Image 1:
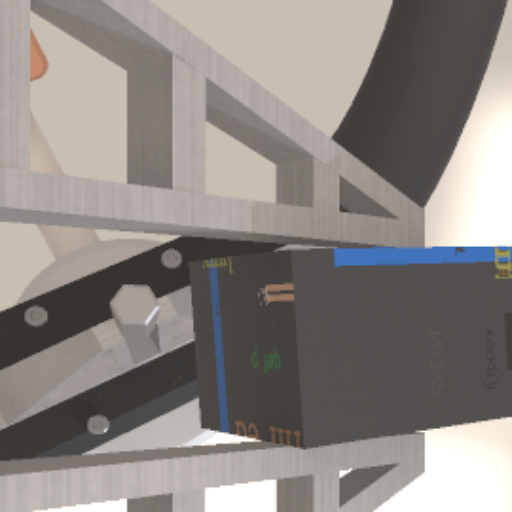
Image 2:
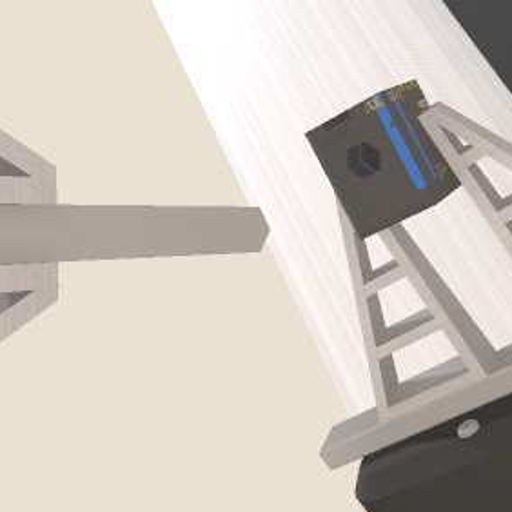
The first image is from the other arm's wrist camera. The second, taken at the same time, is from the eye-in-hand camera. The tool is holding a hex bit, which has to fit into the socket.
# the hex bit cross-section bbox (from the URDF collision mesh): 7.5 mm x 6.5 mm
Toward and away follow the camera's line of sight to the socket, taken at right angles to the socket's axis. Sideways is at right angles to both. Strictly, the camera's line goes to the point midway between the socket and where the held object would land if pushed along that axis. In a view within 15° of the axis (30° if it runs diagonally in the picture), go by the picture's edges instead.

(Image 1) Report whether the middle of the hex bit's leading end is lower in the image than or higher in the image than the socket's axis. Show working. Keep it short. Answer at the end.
Tip at [135, 304], socket at [313, 333]
Gap along the axis ≈ 61.5 mm
Pushed straight in, it lands at [300, 297]
Its miss has a component of 36.4 px toward the top of the picture
Scale that way ≈ 8.33 px/mm
Offset = 36.4 / 8.33 = 4.4 mm
Answer: Higher
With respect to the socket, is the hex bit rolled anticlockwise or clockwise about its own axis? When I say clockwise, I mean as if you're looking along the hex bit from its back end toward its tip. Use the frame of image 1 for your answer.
Clockwise
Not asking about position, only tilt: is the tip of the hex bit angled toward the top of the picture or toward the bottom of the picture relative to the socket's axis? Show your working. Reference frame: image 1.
Tip at [135, 304]
30 mm back along its center line: [135, 318]
If it were straight, that would be at [83, 306]
The difference has a component of 12.4 px toward the bottom of the picture
At about 5.31 px/mm, that's 12.4 / 5.31 = 2.3 mm
Its back end leans asin(2.3 / 30) = 4° that way, so its tip points toward the top of the picture
Answer: Up
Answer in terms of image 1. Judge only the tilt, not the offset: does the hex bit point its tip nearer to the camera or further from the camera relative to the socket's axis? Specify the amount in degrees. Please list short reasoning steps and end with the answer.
Tip at [135, 304]
30 mm back along its center line: [135, 318]
If it were straight, that would be at [83, 306]
The difference has a component of 49.4 px further from the camera
At about 5.73 px/mm, that's 49.4 / 5.73 = 8.6 mm
Its back end leans asin(8.6 / 30) = 17° that way, so its tip points nearer to the camera
Answer: Nearer, 17 deg
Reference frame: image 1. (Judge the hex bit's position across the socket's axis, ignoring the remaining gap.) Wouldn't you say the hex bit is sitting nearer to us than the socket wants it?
Yes
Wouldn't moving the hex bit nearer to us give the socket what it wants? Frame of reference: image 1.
No
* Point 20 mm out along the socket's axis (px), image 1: [246, 332]
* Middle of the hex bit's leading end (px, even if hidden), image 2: [251, 229]
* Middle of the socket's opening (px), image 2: [363, 160]
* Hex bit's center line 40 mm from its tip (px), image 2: [33, 233]
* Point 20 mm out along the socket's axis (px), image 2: [327, 179]
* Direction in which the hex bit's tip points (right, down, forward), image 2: [0.63, -0.01, 0.77]
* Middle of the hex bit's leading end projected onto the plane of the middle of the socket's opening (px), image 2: [385, 156]
